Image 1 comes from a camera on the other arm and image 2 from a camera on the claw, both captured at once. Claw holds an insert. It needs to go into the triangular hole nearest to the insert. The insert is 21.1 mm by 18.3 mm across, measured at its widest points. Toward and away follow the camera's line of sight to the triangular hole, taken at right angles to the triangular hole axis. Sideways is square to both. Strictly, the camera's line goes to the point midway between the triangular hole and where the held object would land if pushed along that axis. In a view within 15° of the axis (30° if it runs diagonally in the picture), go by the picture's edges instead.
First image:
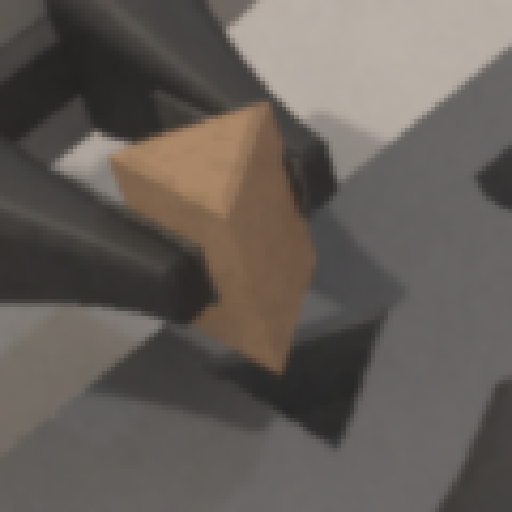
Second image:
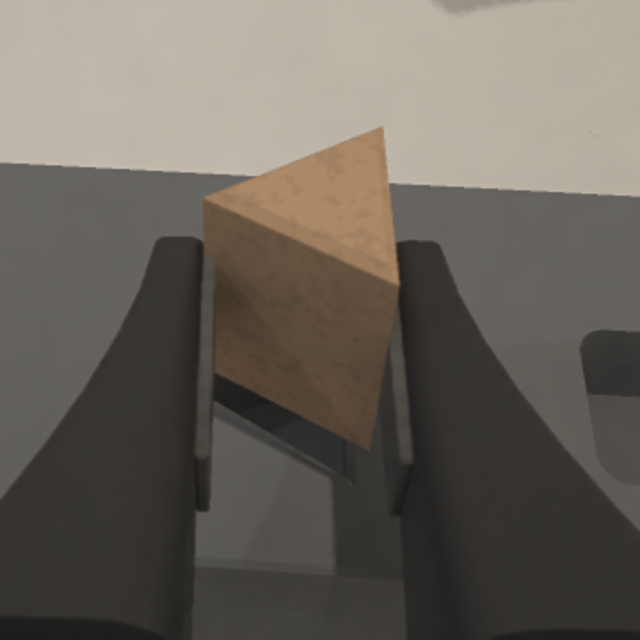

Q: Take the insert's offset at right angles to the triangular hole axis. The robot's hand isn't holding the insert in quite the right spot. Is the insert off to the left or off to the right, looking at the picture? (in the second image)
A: It's off to the right.

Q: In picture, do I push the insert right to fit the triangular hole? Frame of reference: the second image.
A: No

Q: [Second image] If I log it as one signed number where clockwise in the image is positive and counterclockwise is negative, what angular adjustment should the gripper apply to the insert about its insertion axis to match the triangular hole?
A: 3°

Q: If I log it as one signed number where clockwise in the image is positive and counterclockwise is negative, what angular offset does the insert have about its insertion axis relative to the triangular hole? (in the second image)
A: -3°

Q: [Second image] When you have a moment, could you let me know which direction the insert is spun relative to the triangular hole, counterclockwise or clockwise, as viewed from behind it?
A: Counterclockwise

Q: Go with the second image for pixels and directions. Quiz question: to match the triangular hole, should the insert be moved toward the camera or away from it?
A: Away from it
